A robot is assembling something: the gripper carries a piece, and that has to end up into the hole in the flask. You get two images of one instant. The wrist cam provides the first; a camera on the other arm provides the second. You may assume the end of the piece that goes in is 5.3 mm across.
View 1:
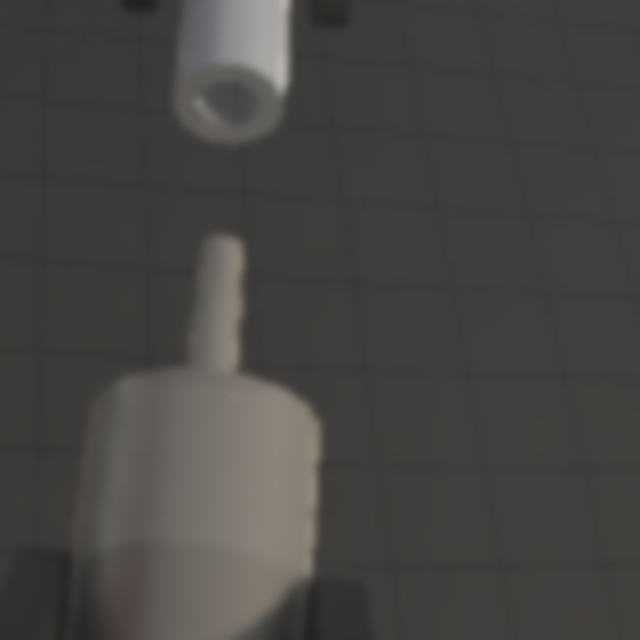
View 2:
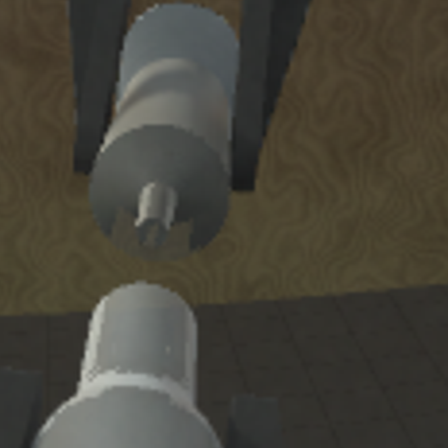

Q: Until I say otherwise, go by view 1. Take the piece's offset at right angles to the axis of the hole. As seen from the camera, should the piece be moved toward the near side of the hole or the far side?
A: far
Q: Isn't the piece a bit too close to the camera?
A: Yes
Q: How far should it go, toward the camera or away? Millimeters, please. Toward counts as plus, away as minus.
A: -2.7 mm
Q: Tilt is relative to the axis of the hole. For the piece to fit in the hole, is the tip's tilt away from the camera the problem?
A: No
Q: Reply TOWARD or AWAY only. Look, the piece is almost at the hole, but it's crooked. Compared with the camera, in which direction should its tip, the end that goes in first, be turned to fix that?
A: AWAY
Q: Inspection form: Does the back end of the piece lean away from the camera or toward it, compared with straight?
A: The back end leans 6° away from the camera.
